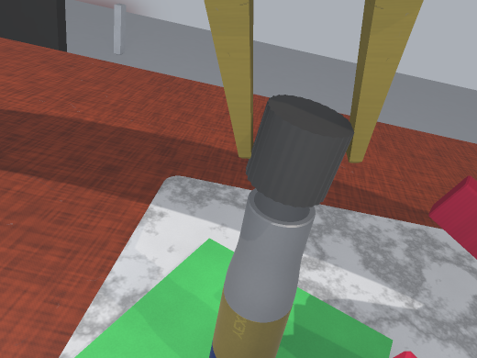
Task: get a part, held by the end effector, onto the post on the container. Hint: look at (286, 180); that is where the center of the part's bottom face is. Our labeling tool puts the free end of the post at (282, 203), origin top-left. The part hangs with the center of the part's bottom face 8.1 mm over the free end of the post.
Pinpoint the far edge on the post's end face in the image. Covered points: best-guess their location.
(286, 186)
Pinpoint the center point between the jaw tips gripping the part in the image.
(299, 155)
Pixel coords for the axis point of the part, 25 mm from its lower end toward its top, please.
(310, 116)
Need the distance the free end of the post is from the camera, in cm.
13.1 cm
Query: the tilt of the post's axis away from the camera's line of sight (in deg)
55.6°
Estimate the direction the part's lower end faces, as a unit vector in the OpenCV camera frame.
[-0.29, 0.85, 0.43]
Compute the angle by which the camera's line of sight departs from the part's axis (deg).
59.9°
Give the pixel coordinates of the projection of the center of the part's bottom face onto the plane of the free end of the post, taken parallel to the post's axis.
(281, 199)
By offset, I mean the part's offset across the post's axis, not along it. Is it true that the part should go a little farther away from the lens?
No
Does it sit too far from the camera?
Yes.
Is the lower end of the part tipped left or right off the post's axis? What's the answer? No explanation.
Left
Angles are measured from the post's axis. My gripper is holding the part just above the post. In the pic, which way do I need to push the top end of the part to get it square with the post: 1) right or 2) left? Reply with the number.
2
